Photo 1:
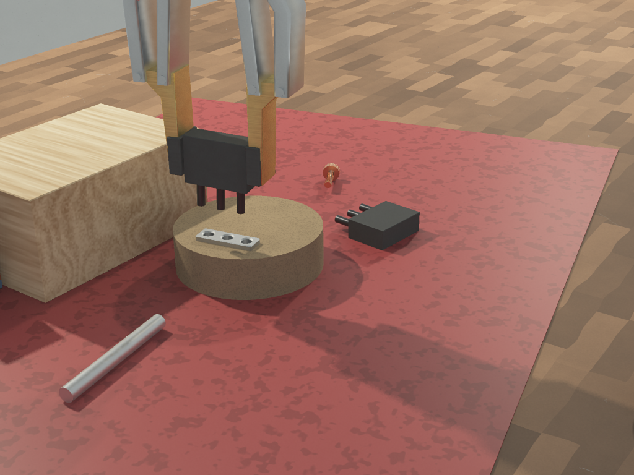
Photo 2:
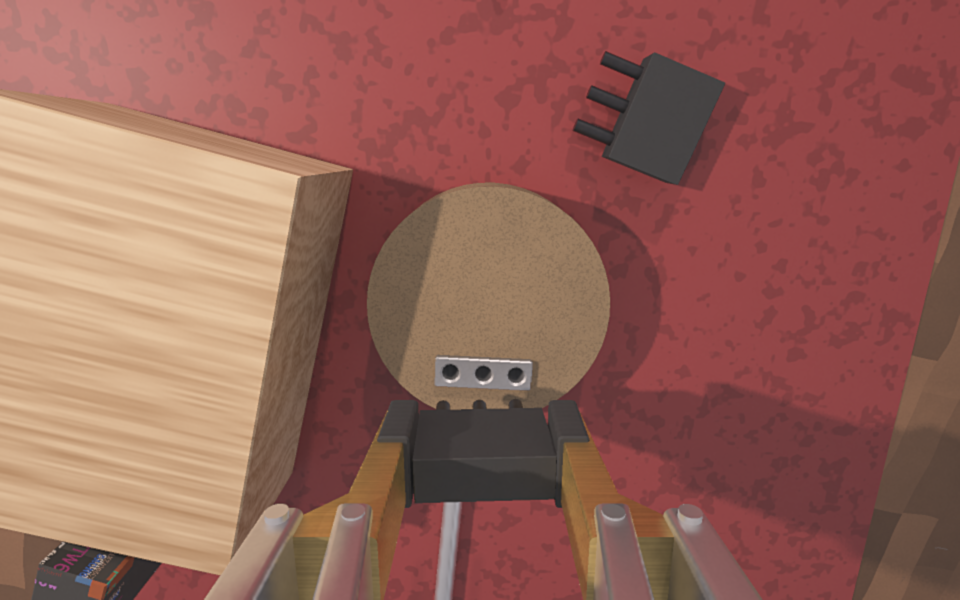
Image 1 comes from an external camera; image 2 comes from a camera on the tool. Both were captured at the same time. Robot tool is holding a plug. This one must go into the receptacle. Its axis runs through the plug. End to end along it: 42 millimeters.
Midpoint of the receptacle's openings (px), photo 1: (227, 237)
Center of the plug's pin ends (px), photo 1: (221, 208)
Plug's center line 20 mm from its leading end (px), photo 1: (220, 174)
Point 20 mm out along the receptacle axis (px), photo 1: (225, 204)
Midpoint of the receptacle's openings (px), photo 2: (483, 374)
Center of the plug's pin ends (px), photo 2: (479, 405)
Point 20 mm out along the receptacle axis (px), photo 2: (483, 398)
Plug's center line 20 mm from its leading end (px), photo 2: (481, 436)
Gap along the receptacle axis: 18.7 mm
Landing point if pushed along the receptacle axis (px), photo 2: (479, 382)
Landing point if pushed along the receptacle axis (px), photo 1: (222, 239)

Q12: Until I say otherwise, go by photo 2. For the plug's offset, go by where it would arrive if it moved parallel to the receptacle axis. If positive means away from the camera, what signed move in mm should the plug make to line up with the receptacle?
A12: -3.3 mm

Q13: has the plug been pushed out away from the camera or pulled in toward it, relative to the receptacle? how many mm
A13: pushed out away from the camera, 3.3 mm

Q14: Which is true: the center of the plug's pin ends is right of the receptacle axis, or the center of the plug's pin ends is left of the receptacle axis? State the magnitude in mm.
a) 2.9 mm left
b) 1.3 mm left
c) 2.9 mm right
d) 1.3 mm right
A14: b

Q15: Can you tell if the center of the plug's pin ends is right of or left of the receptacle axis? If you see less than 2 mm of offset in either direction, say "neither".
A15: neither

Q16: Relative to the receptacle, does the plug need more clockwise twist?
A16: Yes.

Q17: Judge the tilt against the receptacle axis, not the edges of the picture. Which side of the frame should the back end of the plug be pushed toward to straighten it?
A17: Left

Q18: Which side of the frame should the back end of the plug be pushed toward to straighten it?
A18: Left

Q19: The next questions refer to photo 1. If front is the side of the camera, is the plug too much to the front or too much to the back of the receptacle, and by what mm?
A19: Too much to the front, 2.3 mm.

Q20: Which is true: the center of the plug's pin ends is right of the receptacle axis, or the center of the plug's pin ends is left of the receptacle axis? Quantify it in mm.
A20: 2.7 mm left

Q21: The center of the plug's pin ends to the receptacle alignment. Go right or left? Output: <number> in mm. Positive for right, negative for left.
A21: 2.7
